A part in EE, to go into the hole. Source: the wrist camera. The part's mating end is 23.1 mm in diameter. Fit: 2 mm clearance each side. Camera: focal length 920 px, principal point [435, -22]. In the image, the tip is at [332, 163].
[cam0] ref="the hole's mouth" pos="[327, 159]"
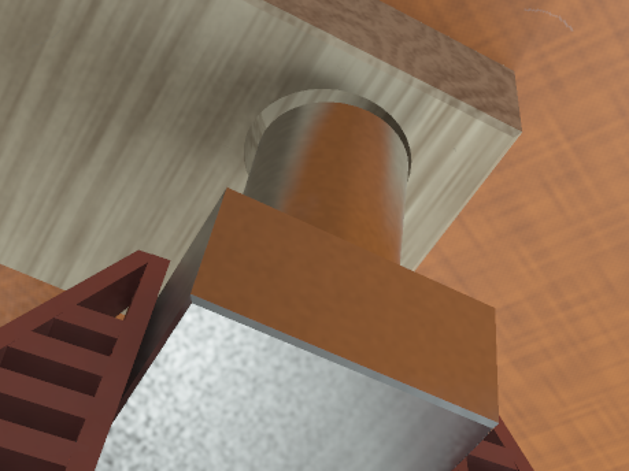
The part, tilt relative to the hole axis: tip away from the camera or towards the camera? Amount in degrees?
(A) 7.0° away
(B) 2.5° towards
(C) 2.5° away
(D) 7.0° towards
B
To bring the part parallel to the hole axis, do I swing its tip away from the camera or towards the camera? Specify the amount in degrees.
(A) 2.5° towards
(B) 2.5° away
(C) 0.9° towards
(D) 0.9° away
B
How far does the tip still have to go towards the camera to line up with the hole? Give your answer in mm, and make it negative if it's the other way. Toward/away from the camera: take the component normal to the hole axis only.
-5
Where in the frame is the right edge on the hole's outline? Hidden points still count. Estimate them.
[410, 173]
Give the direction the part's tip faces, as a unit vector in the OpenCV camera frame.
[0.03, -0.47, 0.88]
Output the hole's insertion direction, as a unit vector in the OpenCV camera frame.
[0.01, -0.44, 0.90]
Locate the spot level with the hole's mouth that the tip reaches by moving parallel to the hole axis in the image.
[337, 134]
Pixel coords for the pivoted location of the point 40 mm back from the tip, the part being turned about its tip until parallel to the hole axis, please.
[294, 382]
